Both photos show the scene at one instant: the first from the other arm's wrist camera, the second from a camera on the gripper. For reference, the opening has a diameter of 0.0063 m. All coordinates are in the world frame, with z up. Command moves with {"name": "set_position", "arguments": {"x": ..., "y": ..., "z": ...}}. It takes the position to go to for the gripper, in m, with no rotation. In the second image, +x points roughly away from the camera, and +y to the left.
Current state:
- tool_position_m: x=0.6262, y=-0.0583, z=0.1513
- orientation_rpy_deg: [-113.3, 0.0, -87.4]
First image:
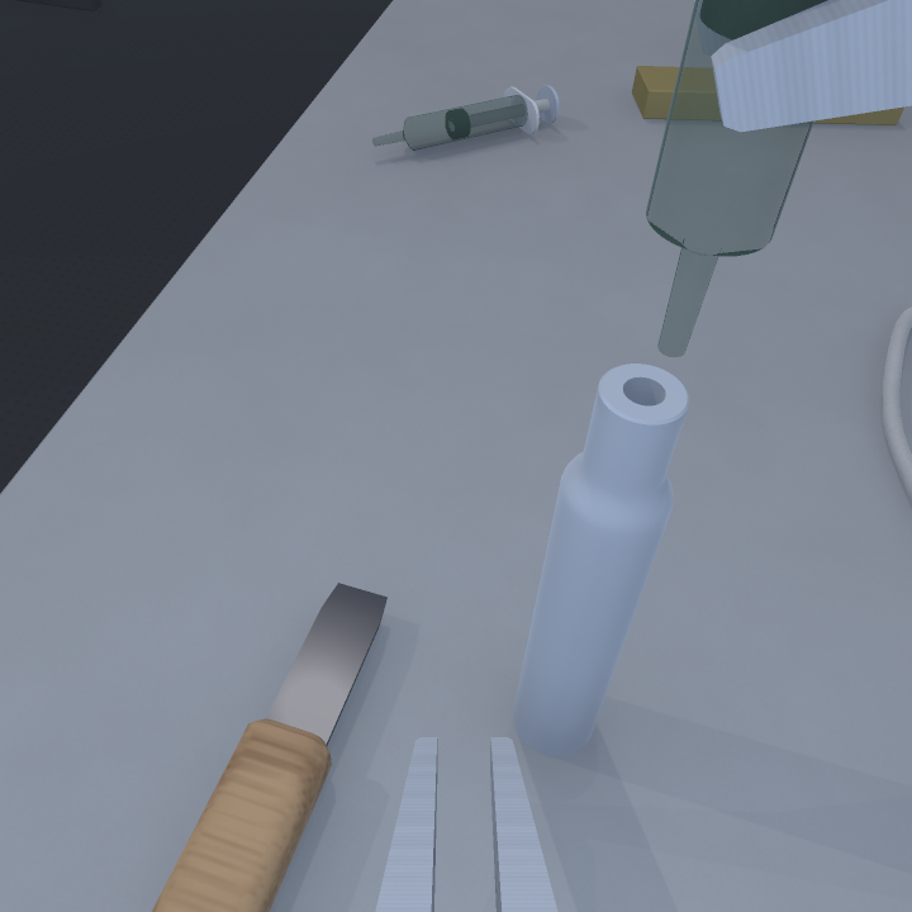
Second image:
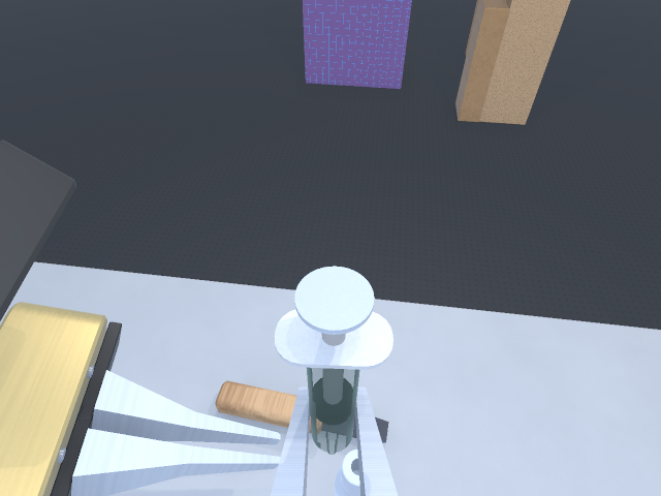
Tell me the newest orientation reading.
[-113.3, 0.0, -87.4]
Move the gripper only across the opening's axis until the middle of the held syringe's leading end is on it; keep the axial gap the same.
{"name": "set_position", "arguments": {"x": 0.6260, "y": -0.0689, "z": 0.1513}}
